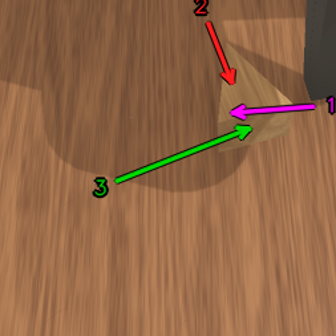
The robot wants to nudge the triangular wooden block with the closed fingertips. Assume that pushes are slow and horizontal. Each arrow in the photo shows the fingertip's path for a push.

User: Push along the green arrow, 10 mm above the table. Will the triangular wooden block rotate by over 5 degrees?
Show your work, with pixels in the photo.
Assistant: The push goes from (117, 180) to (248, 128).
In the photo, it goes mostly right.
The center of mass is at (244, 104).
The push's line passes below the center of mass.
Pushing right, below the center of mass, turns it counterclockwise.
Answer: Yes
